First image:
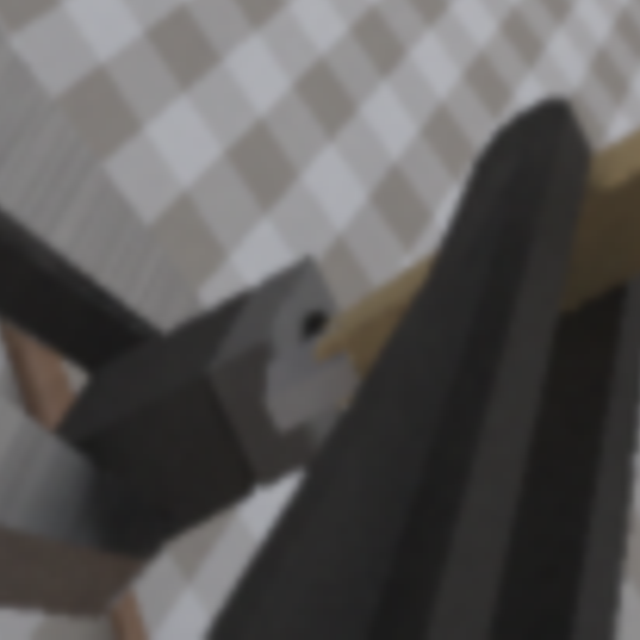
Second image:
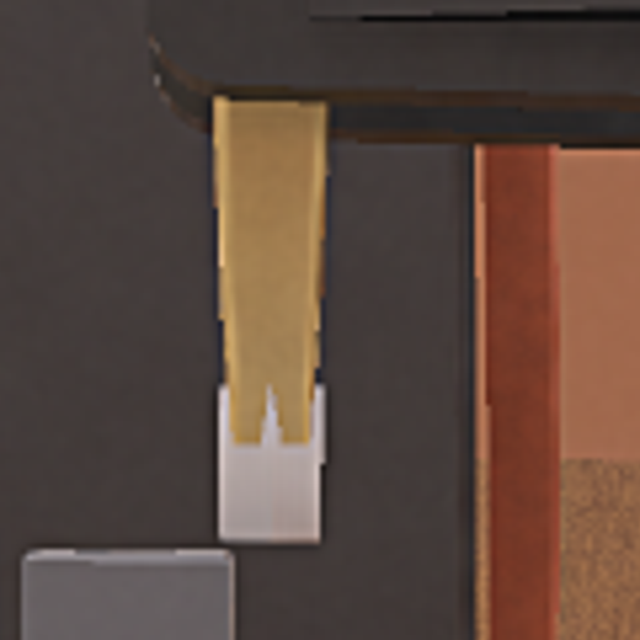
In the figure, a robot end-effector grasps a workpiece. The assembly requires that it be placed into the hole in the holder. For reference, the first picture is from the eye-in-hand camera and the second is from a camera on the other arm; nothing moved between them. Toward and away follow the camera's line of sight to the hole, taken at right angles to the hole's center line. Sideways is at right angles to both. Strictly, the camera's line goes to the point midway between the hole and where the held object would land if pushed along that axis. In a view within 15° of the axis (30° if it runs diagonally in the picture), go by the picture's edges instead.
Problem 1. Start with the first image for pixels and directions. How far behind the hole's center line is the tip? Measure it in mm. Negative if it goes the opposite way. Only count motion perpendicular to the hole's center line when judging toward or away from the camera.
-7.2
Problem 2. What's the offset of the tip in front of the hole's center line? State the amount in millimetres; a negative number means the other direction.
+7.2
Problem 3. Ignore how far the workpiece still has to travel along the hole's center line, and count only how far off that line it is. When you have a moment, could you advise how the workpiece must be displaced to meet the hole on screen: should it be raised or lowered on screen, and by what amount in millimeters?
Raised, 1.6 mm
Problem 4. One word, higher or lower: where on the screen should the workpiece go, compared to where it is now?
higher
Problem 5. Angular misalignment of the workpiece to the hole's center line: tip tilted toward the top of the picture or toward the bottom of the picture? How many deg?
0°
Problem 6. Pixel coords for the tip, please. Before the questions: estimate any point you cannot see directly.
(283, 392)
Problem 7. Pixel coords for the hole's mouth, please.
(319, 350)
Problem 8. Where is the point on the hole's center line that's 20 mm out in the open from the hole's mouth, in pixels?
(516, 243)
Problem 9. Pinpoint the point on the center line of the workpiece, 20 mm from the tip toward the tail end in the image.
(492, 279)
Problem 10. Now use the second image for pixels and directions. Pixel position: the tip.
(269, 540)
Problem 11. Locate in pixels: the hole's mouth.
(132, 551)
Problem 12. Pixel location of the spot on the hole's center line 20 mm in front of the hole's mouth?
(135, 171)
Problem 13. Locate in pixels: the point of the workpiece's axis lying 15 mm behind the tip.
(270, 249)
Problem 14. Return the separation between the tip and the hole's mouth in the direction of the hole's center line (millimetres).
0.6
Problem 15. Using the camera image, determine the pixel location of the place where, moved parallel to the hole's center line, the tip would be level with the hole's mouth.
(269, 552)
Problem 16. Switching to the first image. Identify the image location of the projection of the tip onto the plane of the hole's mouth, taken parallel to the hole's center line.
(277, 395)
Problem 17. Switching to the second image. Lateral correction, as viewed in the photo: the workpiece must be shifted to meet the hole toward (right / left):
Left
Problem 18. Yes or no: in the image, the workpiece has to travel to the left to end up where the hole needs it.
Yes
